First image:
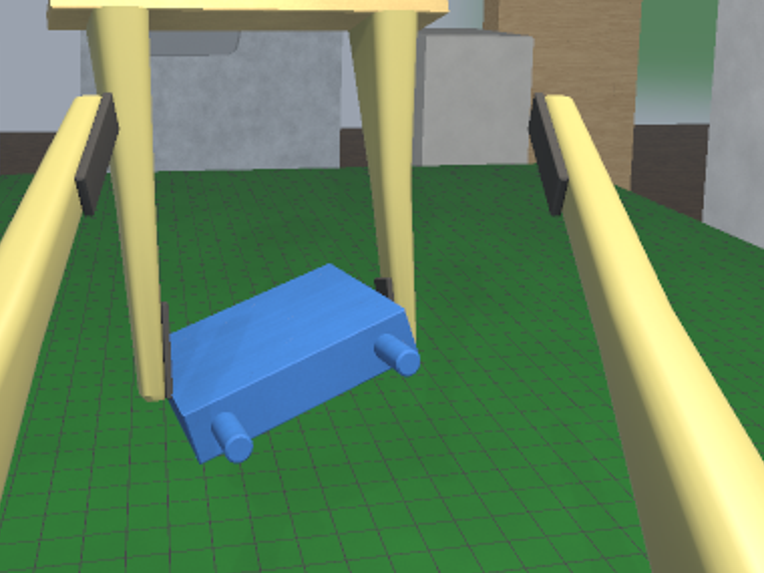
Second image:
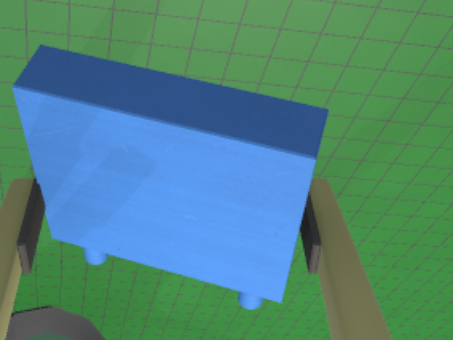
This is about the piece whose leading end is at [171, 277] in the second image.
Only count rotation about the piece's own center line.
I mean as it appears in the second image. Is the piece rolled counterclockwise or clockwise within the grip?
Clockwise

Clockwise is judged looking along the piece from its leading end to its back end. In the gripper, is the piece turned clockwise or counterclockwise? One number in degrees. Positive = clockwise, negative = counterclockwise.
-18
